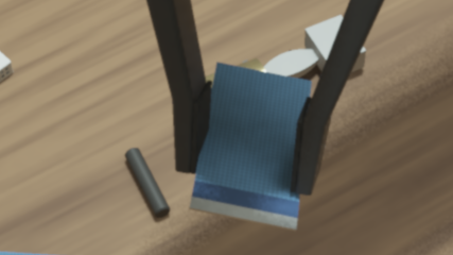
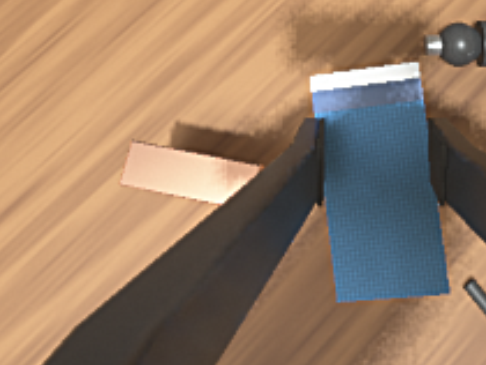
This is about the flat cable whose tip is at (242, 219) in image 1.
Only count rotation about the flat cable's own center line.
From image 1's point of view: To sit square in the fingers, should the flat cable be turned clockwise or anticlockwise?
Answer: anticlockwise
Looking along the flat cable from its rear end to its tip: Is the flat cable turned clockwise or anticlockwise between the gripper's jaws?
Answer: anticlockwise
